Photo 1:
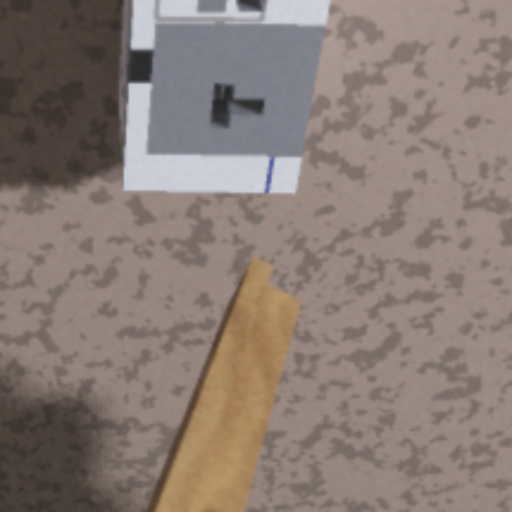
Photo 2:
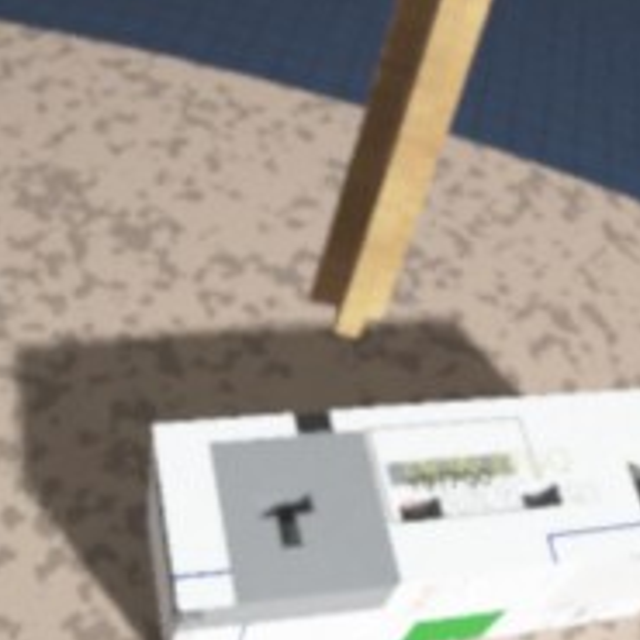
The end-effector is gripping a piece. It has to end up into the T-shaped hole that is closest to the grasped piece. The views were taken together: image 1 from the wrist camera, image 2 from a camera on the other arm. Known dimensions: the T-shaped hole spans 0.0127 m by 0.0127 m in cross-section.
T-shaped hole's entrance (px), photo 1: (237,106)
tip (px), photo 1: (268,293)
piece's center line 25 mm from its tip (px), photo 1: (245,363)
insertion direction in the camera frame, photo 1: [0.02, -0.60, 0.80]
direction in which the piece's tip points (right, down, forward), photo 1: [0.33, -0.41, 0.85]
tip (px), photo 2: (345,315)
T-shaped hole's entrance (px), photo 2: (287,521)
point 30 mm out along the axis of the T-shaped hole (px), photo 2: (311,450)
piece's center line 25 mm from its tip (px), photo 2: (392,174)
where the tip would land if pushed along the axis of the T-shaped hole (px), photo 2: (282,513)
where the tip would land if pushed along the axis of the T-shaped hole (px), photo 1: (229,109)

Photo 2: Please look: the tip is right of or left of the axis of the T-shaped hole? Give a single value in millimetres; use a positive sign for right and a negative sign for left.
-1.5

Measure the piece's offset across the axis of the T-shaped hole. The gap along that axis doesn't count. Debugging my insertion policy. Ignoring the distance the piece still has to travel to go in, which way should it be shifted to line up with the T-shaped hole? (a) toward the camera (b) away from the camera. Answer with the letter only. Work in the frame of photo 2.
a

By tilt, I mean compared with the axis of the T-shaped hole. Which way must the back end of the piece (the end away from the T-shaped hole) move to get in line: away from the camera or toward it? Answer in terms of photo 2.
Toward it

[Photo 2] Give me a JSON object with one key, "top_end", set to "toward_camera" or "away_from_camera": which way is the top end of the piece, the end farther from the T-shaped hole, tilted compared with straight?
{"top_end": "away_from_camera"}

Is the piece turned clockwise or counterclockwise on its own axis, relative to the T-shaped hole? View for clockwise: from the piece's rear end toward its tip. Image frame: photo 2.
clockwise

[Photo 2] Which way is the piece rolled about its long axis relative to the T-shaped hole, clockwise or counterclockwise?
clockwise

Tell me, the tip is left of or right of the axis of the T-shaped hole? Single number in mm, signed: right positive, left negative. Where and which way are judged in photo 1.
-2.2

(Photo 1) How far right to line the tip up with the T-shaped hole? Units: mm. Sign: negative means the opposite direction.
2.2
